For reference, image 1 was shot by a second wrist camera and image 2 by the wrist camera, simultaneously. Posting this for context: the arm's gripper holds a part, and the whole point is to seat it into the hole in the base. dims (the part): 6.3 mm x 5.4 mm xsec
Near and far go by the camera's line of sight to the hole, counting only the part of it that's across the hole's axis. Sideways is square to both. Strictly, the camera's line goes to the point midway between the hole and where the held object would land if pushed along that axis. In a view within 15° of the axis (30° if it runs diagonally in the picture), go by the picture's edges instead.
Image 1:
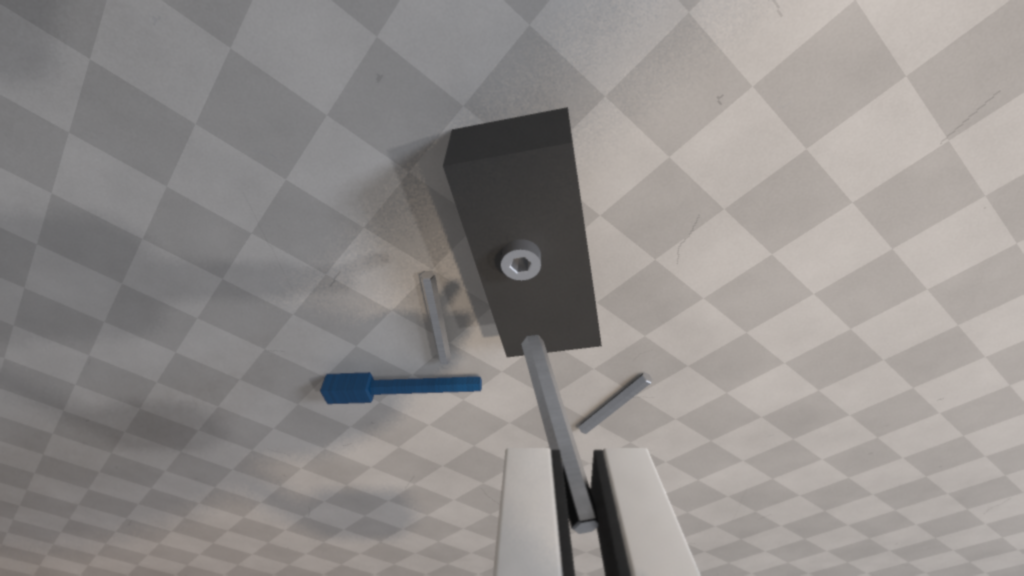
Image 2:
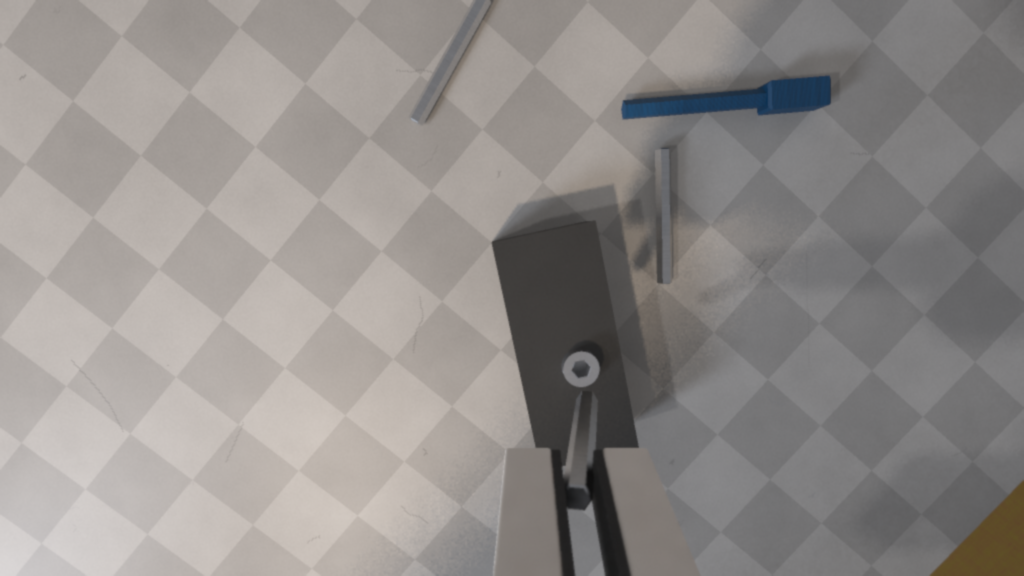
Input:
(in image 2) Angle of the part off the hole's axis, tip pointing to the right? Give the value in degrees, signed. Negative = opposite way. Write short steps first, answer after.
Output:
Tip at [587, 399]
50 mm back along its center line: [577, 489]
If it were straight, that would be at [629, 481]
The difference has a component of 49.4 px to the left
At about 4.97 px/mm, that's 49.4 / 4.97 = 9.9 mm
Its back end leans asin(9.9 / 50) = 11° that way, so its tip points to the right
Final answer: 11
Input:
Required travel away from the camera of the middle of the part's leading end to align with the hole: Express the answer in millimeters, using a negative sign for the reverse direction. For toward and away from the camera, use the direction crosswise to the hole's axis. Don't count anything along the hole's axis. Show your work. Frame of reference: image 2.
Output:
Image 2: tip at [587, 399], hole at [581, 369]
Image 1: tip at [532, 341], hole at [520, 265]
Let g be the gap along the axis, d the offset away from image 2's camera, and s the offset to the right in image 2
s ≈ -3.1 mm
In image 2 it looks 8.4 mm out along the axis: 0.31 g + 0.95 d + 0.02 s = 8.4
In image 1 it looks 21.2 mm out along the axis: 0.64 g - 0.67 d + 0.37 s = 21.2
Solving: g = 33.0 mm, d = -1.9 mm
Final answer: 1.9
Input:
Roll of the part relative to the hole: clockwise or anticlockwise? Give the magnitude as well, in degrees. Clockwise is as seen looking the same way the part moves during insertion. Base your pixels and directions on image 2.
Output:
Clockwise, 12 degrees
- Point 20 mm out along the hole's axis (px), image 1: [520, 308]
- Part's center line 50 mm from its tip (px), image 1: [582, 512]
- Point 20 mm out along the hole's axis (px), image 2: [591, 386]
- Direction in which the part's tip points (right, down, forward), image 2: [0.18, -0.16, 0.97]
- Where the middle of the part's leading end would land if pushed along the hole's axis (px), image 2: [571, 369]
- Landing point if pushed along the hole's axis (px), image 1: [531, 265]
